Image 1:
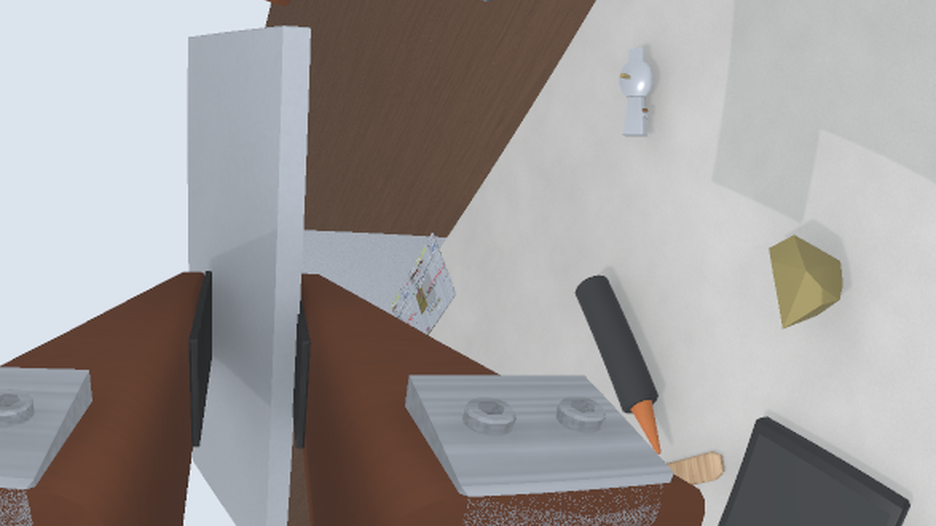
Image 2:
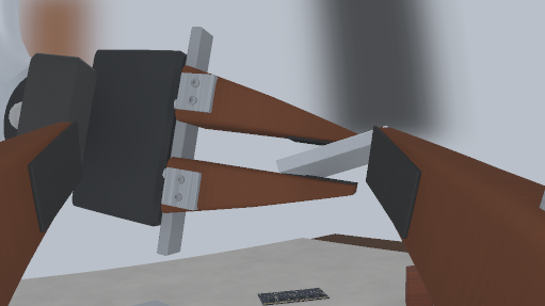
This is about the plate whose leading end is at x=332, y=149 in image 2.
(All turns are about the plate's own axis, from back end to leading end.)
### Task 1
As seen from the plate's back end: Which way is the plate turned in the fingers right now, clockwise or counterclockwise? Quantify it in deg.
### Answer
Clockwise, 25°
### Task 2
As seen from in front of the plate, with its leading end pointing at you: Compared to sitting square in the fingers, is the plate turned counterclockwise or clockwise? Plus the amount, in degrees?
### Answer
Counterclockwise, 25°
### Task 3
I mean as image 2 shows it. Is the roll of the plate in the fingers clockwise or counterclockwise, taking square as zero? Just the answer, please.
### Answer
Counterclockwise
